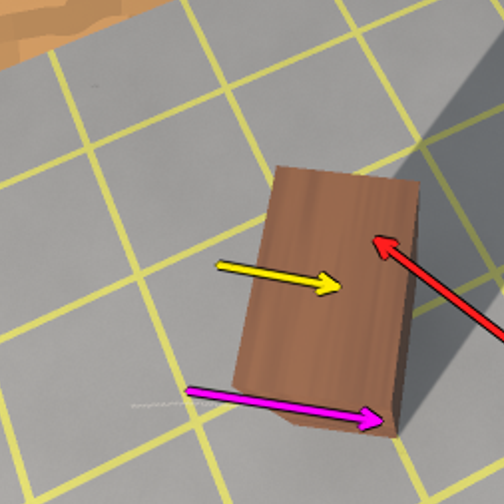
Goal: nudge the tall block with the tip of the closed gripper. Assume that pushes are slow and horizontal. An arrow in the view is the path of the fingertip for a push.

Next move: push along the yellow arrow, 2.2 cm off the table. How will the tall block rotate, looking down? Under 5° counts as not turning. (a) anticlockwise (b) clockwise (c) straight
b
